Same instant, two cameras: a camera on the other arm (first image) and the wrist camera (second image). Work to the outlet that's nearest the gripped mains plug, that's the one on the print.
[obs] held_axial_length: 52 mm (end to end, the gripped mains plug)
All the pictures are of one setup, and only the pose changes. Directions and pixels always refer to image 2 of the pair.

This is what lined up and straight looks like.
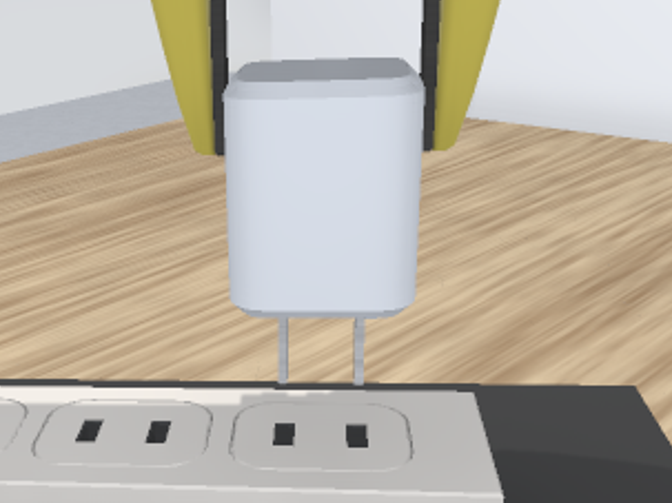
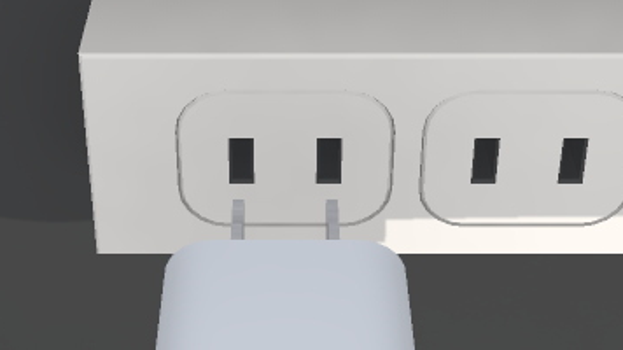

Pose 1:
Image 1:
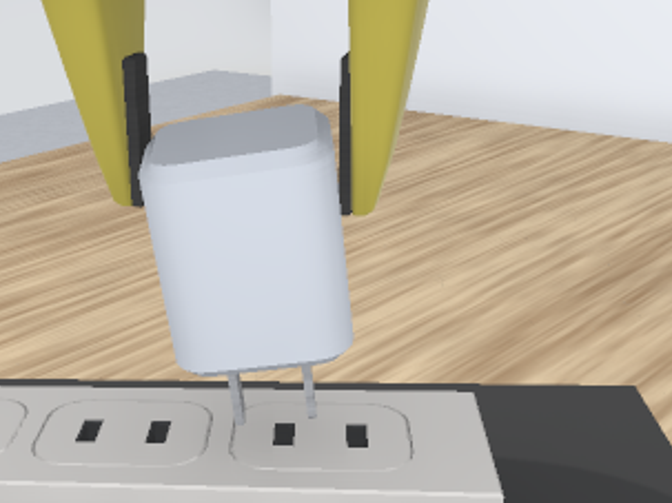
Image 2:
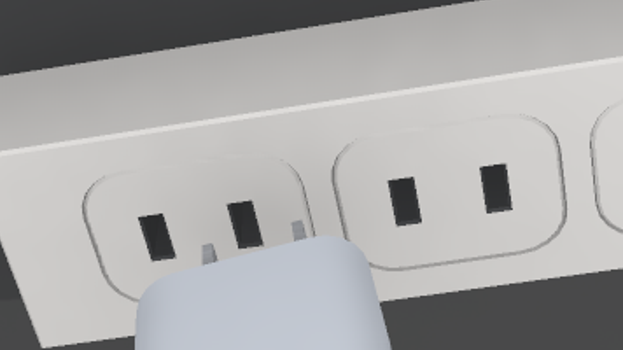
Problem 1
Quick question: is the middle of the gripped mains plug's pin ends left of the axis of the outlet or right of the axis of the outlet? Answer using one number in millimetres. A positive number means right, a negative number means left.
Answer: +8.0

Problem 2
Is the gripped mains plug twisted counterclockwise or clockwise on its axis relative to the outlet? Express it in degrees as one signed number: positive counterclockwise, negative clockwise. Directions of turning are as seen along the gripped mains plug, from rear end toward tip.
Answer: +2.7
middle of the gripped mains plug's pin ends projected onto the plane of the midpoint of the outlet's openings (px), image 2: [257, 232]
